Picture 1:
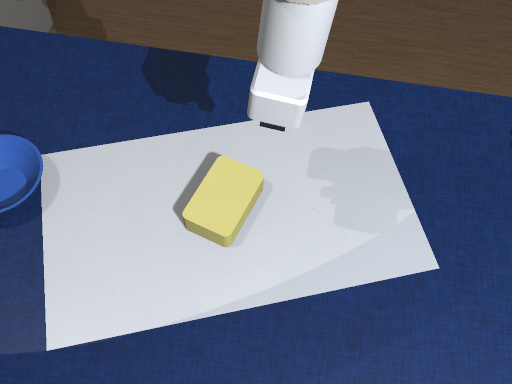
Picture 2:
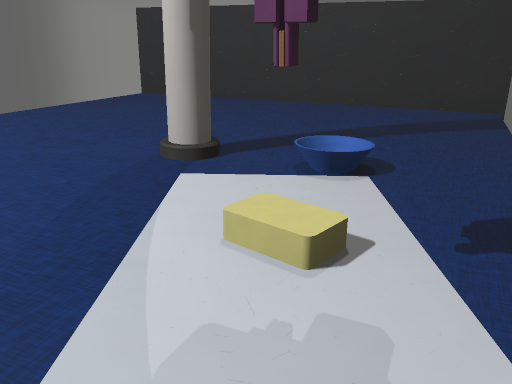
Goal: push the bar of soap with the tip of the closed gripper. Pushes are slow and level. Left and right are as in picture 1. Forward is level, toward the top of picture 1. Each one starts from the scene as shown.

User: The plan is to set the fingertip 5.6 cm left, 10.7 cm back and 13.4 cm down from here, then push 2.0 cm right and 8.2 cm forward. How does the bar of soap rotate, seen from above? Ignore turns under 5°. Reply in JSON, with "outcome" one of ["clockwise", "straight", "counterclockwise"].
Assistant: {"outcome": "counterclockwise"}

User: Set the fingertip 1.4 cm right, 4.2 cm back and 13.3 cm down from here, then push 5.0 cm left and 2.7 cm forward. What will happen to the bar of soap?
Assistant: It slides along with almost no turn.

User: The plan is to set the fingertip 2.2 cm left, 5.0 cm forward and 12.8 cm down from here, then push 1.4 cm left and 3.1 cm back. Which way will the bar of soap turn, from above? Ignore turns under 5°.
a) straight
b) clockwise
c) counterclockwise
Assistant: a
